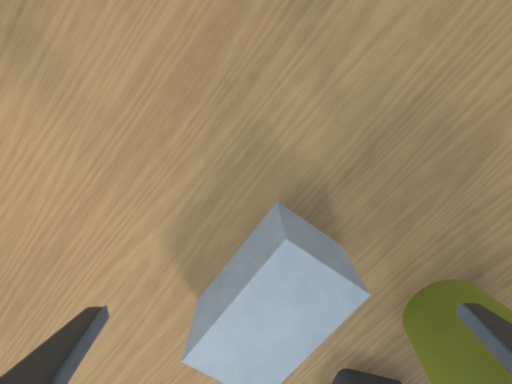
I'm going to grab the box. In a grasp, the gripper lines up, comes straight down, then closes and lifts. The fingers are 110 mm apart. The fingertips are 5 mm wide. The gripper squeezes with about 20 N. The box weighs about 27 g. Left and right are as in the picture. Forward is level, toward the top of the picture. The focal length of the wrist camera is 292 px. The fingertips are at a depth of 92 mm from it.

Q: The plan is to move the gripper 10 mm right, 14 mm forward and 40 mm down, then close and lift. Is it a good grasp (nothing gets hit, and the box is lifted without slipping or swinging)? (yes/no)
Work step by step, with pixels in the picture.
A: Open fingertips: (170, 216) and (424, 215)
Their height above the table: 14 mm
Way in: clear.
The fingers overlap it by 23 mm from their tips.
They meet a corner or a slope.
That's too steep for friction to hold.
Answer: no

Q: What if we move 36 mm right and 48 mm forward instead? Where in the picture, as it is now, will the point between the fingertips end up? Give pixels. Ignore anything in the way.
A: (425, 161)

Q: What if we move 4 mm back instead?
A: (283, 319)

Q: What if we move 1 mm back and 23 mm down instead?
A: (277, 271)

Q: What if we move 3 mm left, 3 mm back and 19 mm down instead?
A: (271, 282)

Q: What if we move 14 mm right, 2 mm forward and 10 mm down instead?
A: (320, 284)

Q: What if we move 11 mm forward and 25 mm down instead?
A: (278, 239)

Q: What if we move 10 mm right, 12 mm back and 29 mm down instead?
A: (299, 284)
